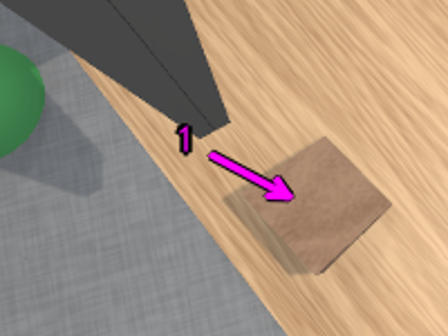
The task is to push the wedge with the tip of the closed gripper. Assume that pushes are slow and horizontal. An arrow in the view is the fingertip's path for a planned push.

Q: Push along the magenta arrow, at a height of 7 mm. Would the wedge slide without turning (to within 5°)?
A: Yes.
